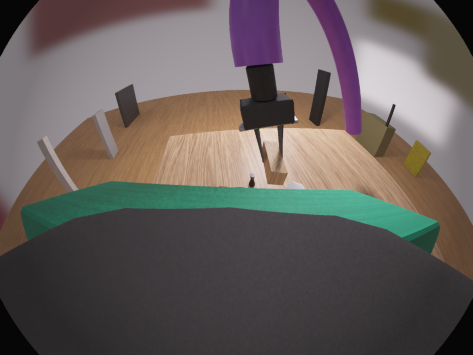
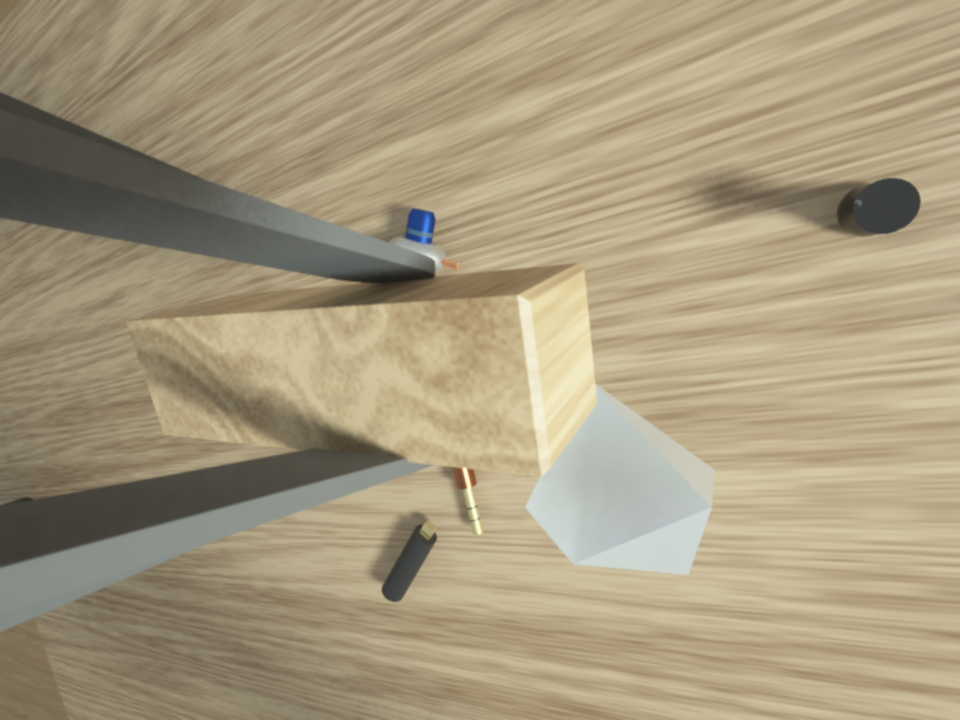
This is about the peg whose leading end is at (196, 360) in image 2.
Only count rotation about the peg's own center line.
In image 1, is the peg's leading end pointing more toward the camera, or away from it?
toward
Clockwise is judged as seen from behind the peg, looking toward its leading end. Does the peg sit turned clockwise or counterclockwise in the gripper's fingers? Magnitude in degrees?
18° counterclockwise
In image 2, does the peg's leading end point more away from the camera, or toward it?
away
